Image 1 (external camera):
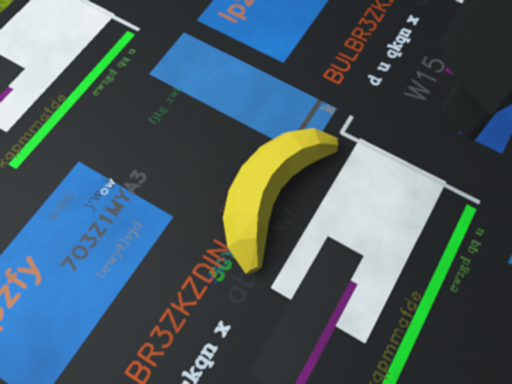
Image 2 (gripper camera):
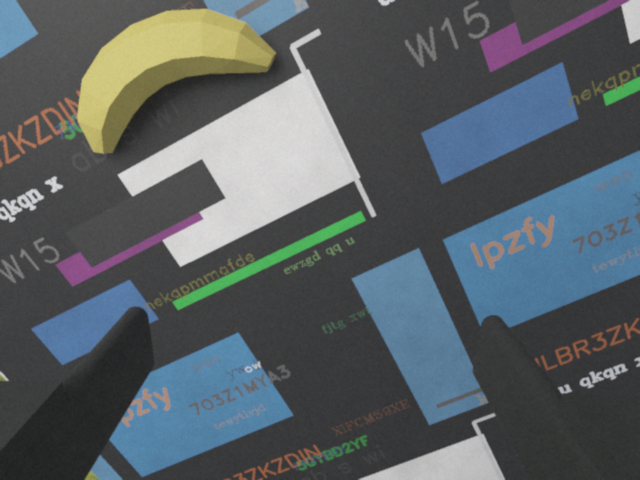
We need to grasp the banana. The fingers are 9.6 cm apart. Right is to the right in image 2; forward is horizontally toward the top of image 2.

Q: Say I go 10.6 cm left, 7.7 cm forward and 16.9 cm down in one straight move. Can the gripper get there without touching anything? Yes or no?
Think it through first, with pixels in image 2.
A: Path of the gripper's tip: (314, 341) to (148, 79)
Height above the table: 17.7 cm to 0.8 cm
After 20.5 cm, a finger hits the banana at (234, 68).
Answer: No
